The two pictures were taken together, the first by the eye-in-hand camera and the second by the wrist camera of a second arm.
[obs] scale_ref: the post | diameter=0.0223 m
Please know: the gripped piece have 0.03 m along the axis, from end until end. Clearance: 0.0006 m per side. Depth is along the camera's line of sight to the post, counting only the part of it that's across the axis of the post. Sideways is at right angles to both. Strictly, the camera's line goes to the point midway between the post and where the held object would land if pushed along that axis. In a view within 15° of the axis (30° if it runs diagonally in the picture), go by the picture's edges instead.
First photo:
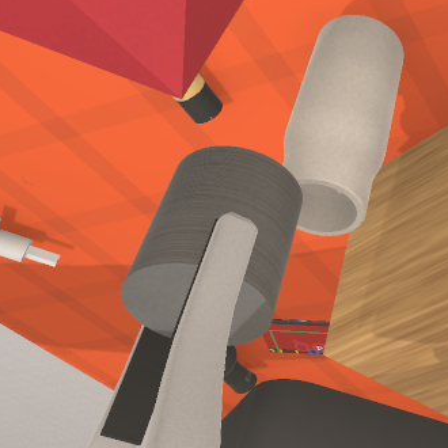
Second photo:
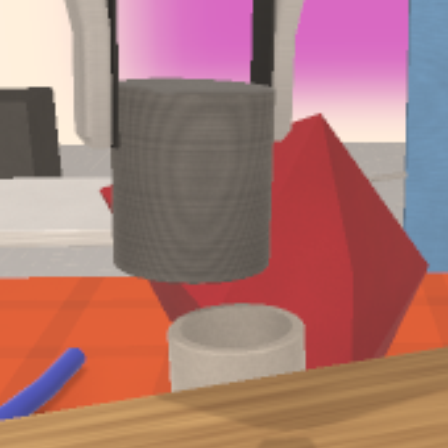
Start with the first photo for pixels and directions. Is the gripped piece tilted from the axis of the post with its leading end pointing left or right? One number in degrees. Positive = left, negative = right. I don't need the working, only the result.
1
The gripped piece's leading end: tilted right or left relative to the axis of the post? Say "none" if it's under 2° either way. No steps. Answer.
none
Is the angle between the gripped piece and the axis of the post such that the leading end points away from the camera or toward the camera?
Away
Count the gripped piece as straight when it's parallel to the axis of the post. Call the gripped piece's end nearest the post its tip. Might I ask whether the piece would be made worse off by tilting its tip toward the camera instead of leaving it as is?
No
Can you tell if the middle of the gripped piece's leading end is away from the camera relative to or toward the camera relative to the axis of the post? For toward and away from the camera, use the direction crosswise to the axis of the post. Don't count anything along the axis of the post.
Toward
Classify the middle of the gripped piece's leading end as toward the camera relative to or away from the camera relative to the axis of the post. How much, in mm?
Toward, 6.3 mm
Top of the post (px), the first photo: x=318, y=209
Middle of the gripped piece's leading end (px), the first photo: x=240, y=190
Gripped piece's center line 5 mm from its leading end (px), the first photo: x=234, y=207
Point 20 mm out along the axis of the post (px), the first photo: x=300, y=280
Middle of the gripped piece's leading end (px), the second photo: x=191, y=261
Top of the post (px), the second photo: x=236, y=326
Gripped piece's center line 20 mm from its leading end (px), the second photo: x=192, y=148
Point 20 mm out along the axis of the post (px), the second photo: x=231, y=206
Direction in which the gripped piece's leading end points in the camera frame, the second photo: [-0.05, 0.95, 0.31]
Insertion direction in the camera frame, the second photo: [0.01, 0.94, 0.35]
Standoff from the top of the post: 5.7 mm
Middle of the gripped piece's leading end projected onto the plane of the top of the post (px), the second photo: x=193, y=292
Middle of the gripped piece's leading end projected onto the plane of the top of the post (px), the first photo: x=247, y=171
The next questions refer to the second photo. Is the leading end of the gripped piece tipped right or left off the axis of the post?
Left
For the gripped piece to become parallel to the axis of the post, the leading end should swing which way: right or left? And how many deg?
Right, 3°
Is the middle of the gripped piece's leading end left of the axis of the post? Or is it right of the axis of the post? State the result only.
Left
